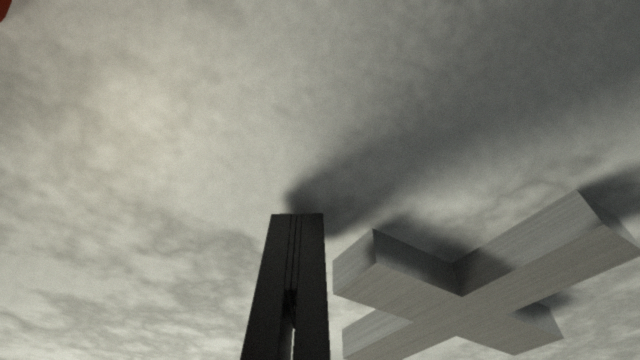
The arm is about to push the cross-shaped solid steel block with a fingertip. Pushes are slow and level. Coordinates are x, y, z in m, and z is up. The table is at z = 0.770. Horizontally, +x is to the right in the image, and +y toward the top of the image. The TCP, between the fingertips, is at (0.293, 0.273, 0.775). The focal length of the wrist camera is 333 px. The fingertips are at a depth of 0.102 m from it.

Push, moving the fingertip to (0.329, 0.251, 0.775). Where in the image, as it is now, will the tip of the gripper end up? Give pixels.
(402, 277)

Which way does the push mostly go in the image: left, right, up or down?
right

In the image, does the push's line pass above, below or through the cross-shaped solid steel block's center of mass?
Through it

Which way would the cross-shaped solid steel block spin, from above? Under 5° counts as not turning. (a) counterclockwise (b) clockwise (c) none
c
